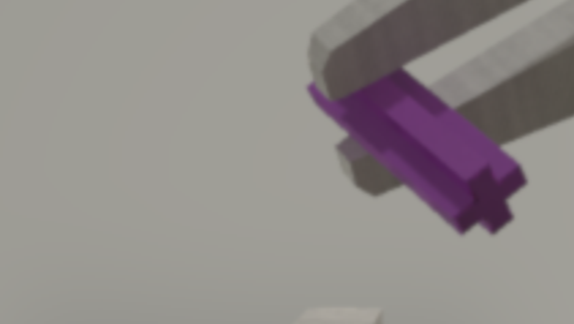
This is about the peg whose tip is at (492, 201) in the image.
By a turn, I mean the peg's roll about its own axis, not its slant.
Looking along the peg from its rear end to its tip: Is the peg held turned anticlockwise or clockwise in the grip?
clockwise
